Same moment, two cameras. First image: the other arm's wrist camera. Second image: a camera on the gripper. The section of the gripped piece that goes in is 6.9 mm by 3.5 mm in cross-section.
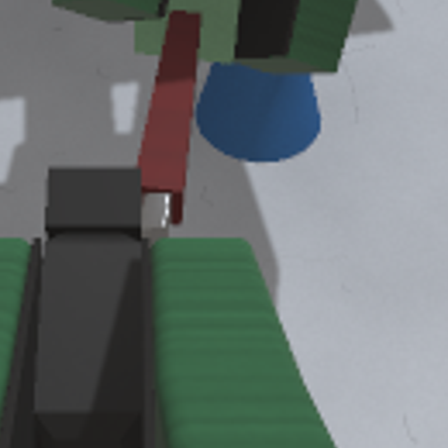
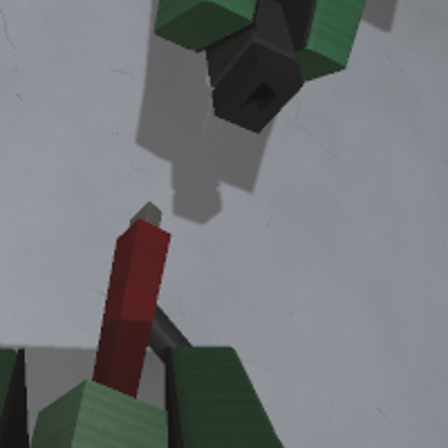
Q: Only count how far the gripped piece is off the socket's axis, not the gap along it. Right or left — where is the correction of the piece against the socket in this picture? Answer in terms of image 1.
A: Left
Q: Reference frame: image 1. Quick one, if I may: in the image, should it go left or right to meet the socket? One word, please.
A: left
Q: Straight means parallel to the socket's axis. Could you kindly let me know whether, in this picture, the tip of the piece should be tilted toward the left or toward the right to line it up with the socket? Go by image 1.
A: The tip should be tilted toward the right.
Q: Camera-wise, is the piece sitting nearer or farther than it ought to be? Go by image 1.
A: farther
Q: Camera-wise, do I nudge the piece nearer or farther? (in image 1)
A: nearer
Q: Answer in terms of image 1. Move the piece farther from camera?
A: No
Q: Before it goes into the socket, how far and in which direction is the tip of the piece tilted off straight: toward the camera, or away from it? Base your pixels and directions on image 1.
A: 6° toward the camera
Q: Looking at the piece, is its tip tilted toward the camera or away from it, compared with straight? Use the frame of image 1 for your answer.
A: toward
